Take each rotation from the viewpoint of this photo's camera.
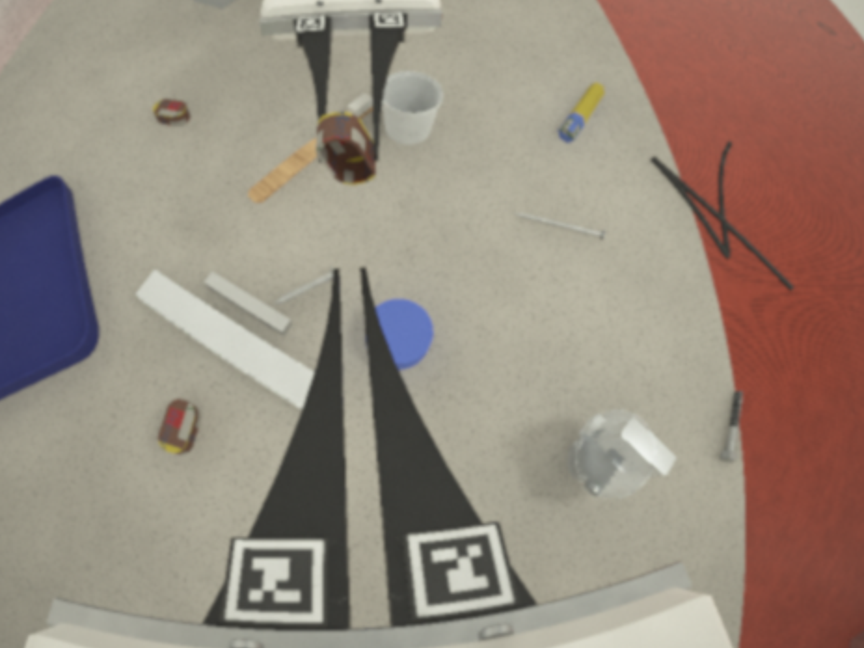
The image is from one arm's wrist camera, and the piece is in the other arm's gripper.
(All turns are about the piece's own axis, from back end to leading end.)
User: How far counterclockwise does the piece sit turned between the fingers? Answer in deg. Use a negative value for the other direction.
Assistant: 19.0
